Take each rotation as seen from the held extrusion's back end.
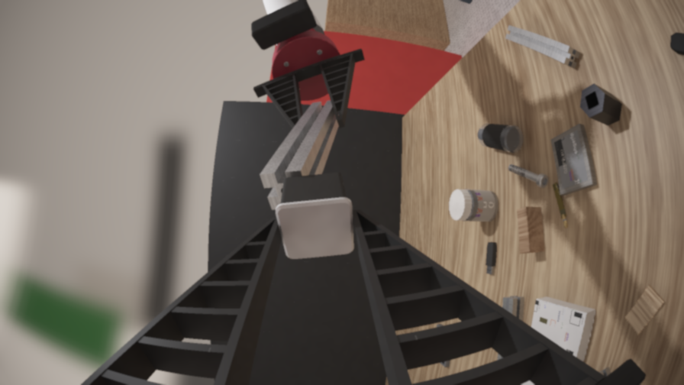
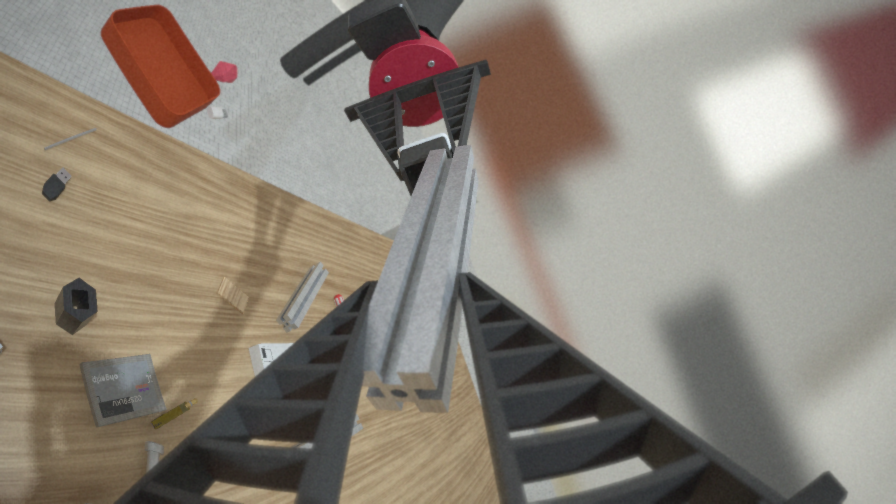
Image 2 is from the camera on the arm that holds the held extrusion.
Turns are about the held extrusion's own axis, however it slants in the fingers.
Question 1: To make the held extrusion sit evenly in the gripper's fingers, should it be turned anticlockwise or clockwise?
Clockwise
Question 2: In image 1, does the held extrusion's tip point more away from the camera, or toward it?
Toward
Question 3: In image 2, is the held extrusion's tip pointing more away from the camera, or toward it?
Away
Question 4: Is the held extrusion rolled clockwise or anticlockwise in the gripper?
Anticlockwise
